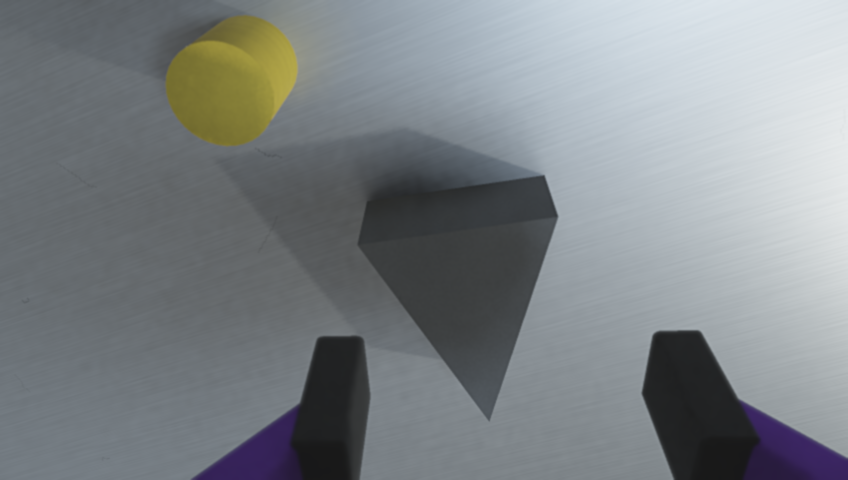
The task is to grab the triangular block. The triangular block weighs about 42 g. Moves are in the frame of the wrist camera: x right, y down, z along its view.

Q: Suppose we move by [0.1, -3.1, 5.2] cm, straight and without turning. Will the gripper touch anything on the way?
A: Yes
